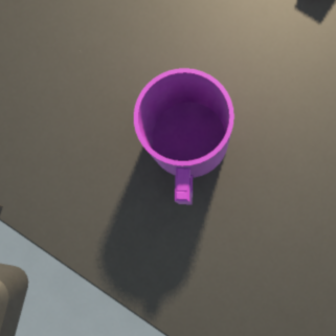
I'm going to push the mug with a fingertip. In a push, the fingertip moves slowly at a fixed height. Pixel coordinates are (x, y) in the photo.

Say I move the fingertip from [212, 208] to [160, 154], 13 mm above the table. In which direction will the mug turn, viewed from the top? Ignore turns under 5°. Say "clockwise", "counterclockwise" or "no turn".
clockwise
